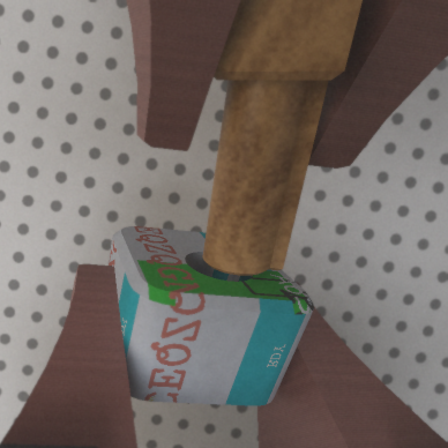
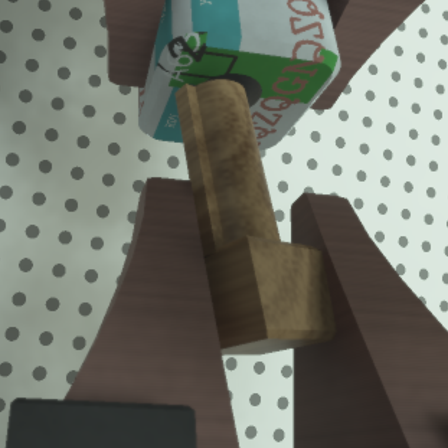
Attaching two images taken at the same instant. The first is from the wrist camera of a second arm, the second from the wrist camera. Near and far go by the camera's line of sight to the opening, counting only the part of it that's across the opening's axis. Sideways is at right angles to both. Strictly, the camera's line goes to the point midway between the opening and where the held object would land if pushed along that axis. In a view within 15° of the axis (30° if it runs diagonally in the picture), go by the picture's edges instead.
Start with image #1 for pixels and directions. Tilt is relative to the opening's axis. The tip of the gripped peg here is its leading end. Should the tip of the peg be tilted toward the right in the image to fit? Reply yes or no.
no

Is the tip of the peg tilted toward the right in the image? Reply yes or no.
yes

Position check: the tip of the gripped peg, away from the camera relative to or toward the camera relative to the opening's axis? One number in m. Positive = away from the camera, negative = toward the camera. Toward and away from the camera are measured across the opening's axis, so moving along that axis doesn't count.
0.0013

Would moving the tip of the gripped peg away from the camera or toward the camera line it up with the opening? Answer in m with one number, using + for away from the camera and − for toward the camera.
-0.0013

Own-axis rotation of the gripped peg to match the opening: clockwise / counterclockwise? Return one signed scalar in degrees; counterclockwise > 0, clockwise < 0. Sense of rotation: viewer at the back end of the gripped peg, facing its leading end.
24

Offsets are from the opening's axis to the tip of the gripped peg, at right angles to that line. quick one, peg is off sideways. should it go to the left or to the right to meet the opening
to the left

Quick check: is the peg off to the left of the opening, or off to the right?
It's off to the right.
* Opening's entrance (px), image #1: (218,265)
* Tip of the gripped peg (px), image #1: (235,263)
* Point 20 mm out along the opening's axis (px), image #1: (253,149)
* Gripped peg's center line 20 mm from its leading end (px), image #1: (256,145)
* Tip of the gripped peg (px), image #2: (212,96)
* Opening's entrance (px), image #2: (227,95)
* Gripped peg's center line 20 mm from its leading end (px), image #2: (233,199)
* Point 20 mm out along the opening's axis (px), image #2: (236,195)
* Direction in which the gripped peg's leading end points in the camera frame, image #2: [-0.09, -0.90, 0.43]
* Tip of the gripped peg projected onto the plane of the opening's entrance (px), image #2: (212,93)
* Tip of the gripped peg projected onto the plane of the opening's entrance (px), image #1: (234,267)

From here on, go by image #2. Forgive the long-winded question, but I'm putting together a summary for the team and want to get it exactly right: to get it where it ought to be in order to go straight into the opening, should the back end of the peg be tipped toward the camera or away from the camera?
Toward

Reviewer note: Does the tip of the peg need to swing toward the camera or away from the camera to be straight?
The tip needs to swing 4° away from the camera.
